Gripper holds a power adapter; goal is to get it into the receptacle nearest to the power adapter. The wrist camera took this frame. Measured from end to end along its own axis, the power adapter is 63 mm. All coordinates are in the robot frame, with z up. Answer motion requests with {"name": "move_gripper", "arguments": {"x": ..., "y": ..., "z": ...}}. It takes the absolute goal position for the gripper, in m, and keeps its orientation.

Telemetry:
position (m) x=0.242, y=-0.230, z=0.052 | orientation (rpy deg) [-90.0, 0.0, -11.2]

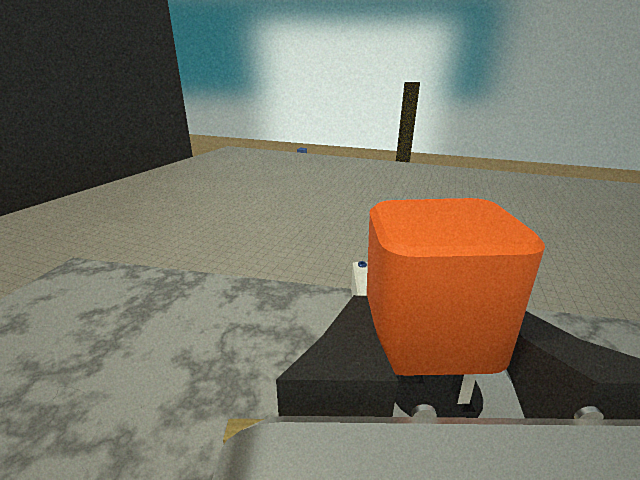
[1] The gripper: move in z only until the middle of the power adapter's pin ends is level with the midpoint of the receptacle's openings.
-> {"name": "move_gripper", "arguments": {"x": 0.242, "y": -0.230, "z": 0.045}}
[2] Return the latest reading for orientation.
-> [-90.0, 0.0, -11.2]
